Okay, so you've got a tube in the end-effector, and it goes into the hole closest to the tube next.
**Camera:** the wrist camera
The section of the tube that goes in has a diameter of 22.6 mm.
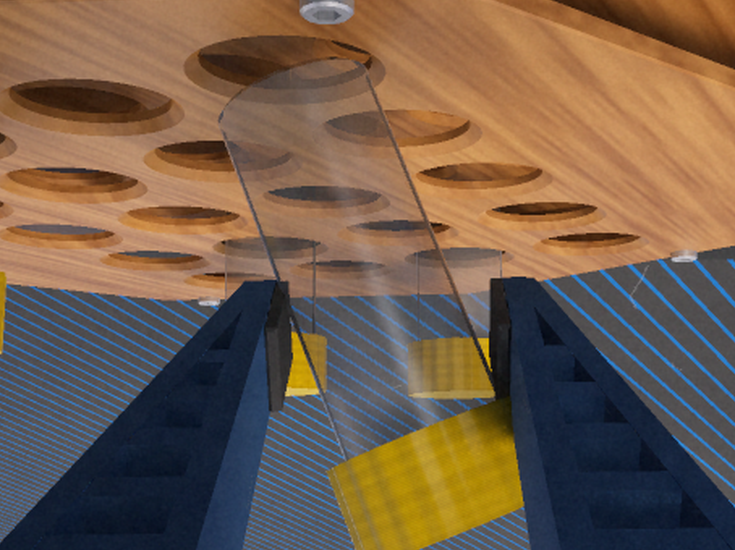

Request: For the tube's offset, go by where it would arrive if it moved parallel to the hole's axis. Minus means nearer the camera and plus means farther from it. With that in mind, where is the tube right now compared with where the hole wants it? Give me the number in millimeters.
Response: -2 mm
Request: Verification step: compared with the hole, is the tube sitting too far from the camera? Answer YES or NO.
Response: NO
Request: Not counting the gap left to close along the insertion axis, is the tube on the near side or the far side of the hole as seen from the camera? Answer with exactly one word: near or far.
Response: near
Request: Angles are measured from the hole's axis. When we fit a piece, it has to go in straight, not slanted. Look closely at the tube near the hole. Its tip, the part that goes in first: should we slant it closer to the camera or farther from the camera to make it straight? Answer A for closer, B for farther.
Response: A
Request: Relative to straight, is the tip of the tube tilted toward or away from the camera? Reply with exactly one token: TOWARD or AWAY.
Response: AWAY
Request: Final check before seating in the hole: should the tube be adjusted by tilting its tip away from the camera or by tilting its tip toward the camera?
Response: It should be adjusted by tilting its tip 3° toward the camera.
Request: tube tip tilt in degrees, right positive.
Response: -21
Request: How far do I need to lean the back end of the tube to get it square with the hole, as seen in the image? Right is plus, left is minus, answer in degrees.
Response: -21°
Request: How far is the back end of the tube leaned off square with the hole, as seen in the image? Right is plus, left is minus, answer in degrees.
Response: 21°
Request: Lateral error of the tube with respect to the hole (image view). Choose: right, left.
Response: Right
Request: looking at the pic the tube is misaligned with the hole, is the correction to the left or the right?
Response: to the left
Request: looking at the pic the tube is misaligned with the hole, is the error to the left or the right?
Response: to the right
